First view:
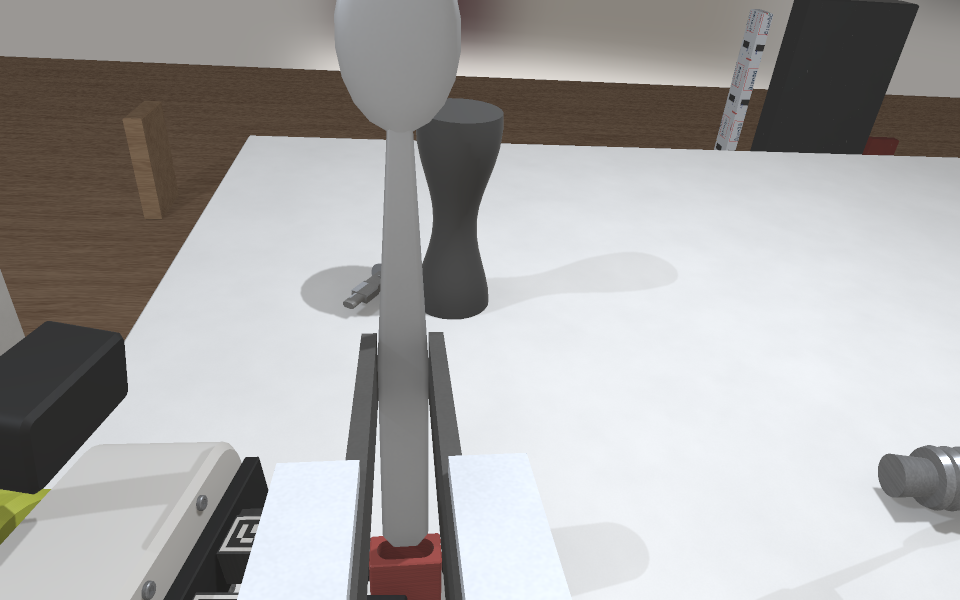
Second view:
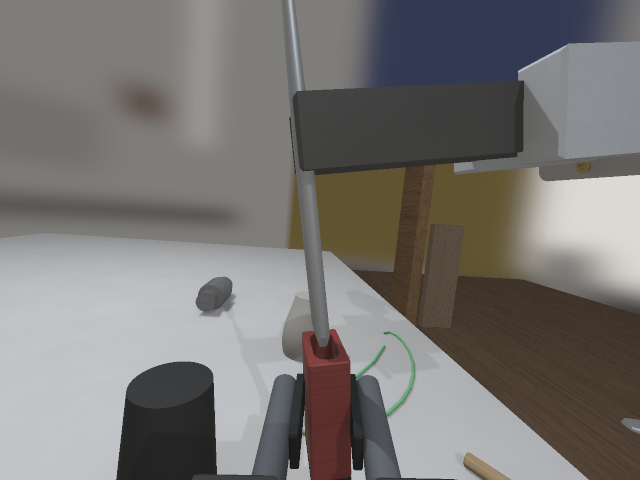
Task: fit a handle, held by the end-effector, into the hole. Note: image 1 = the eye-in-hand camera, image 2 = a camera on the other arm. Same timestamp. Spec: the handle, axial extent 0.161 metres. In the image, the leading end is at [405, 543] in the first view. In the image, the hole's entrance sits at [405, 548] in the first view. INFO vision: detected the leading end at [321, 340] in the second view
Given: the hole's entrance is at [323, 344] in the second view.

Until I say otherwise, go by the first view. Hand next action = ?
Tilt the handle's tail end 4° toward the camera, pivoting on its leading end. Then guide it straight in.
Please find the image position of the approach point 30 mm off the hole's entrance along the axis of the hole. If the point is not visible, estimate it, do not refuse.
[404, 469]
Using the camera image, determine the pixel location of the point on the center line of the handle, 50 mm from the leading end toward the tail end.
[403, 396]
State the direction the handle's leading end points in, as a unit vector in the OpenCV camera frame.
[-0.03, 0.93, 0.36]
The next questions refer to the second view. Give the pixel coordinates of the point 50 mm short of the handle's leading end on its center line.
[304, 174]
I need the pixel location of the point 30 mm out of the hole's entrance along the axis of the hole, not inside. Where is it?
[321, 248]
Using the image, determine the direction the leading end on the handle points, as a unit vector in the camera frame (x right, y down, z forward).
[0.09, 0.98, 0.15]
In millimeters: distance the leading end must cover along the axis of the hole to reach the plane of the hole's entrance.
1.5 mm
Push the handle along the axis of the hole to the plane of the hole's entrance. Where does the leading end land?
[321, 344]
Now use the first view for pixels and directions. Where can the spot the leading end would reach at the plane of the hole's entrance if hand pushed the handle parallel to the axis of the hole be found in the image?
[405, 547]
